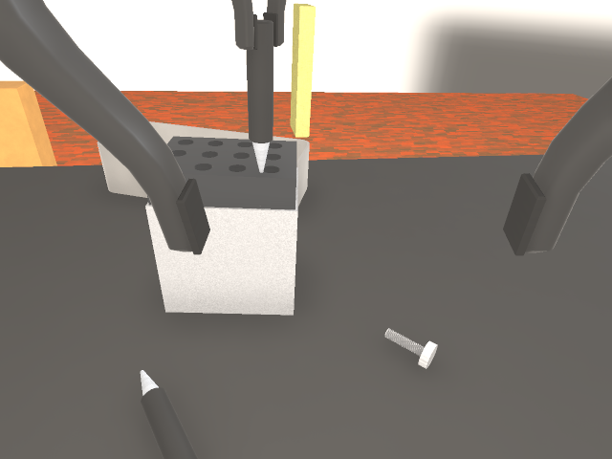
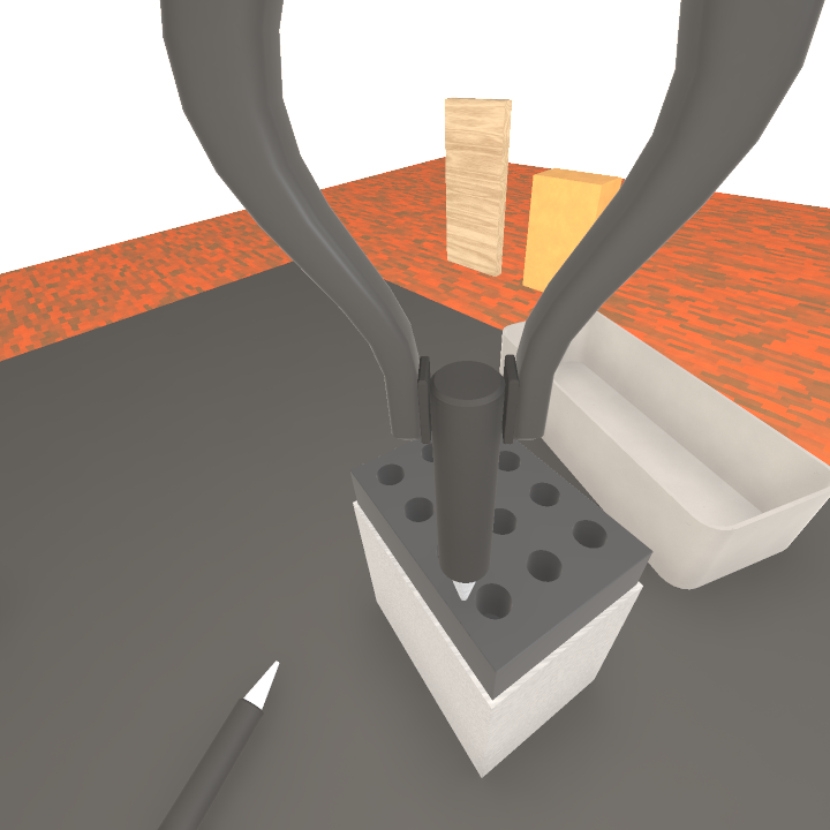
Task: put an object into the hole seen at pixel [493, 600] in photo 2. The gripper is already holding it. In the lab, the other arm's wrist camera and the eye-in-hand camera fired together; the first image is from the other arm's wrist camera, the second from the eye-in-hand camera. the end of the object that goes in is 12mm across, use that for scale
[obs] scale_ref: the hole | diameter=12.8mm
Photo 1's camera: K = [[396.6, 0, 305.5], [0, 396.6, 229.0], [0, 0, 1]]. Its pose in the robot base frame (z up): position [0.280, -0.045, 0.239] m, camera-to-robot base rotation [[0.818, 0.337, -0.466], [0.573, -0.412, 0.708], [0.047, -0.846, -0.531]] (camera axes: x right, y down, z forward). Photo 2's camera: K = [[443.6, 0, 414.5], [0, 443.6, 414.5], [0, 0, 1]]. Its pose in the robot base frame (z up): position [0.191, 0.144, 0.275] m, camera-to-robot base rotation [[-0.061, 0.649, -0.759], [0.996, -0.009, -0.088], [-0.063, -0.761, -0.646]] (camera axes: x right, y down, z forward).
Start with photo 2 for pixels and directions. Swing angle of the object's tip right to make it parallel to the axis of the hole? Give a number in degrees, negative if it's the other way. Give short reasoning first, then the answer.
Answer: Tip at [463, 597]
50 mm back along its center line: [465, 506]
If it were straight, that would be at [465, 506]
The difference has a component of 0.0 px right
At about 3.69 px/mm, that's 0.0 / 3.69 = 0.0 mm
Its upper end leans asin(0.0 / 50) = 0° that way
Answer: 0

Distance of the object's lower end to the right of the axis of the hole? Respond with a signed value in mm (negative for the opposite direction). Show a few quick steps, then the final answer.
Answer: Tip at [463, 597], hole at [493, 600]
Gap along the axis ≈ 1.4 mm
Pushed straight in, it lands at [463, 599]
Its miss has a component of 29.7 px left
Scale that way ≈ 2.93 px/mm
Offset = 29.7 / 2.93 = 10.1 mm
Answer: -10.1
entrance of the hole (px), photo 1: [271, 169]
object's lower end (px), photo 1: [261, 172]
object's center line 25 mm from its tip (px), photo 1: [260, 136]
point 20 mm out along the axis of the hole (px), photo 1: [271, 142]
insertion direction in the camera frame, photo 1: [-0.05, 0.85, 0.53]
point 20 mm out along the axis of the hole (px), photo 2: [496, 569]
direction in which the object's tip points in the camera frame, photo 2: [0.06, 0.76, 0.65]
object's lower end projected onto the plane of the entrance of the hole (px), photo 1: [261, 173]
